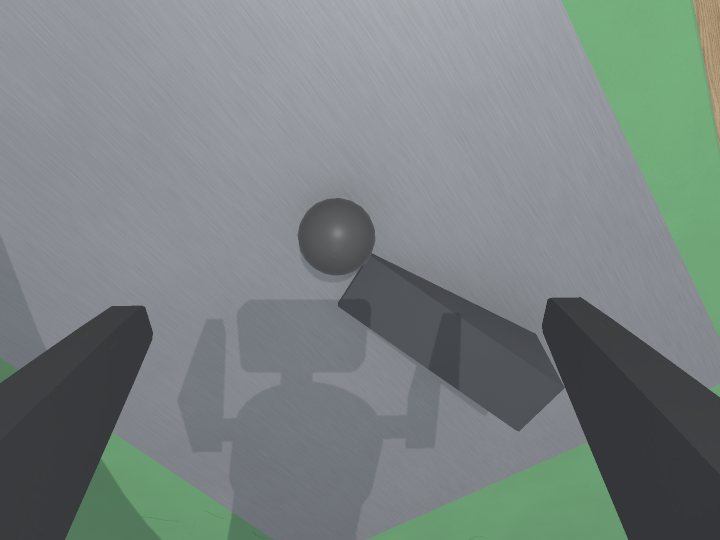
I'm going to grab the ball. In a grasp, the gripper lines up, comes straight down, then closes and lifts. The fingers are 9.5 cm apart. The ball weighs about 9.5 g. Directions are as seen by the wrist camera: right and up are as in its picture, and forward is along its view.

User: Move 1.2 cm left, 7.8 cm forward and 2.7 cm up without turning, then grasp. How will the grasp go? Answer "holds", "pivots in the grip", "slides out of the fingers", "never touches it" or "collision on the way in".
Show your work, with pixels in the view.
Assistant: Open fingertips: (206, 232) and (439, 227)
Their height above the table: 1.3 cm
Way in: clear.
The fingers overlap it by 1.8 cm from their tips.
Width at the pads: 3.1 cm
Once gripped, the pads press on it head-on.
Weight: about 9.5 g
Center of mass: (336, 236), 0.2 cm horizontally from the middle of where it's gripped
The pads can hold that.
Answer: holds

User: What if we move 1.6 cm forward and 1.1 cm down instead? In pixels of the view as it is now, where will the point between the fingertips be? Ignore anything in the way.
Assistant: (348, 348)

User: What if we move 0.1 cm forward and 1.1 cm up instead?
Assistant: (346, 268)
